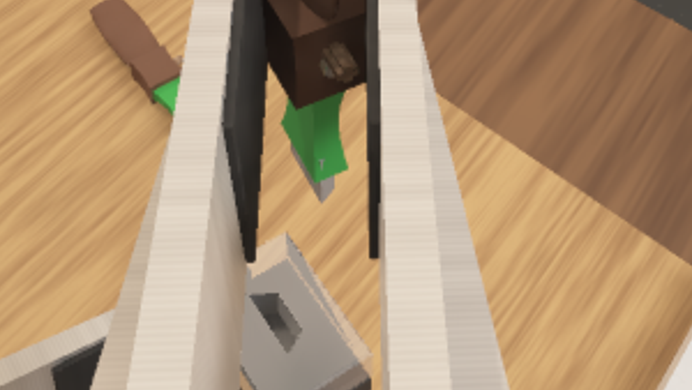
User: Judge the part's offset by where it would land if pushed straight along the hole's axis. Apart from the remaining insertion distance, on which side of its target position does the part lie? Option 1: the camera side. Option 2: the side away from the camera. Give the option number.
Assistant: 2
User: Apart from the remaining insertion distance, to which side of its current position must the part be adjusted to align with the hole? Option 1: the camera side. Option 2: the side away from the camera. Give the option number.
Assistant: 1
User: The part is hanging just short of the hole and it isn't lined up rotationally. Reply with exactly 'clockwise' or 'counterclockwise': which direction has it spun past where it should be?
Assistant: clockwise
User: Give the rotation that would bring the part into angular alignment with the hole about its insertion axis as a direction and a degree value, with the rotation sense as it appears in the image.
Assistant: anticlockwise 6 deg
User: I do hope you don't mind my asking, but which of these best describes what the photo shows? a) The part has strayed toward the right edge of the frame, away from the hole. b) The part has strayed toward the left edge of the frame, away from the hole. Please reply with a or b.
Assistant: a
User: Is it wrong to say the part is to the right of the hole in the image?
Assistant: No
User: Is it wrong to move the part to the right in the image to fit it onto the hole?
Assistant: Yes
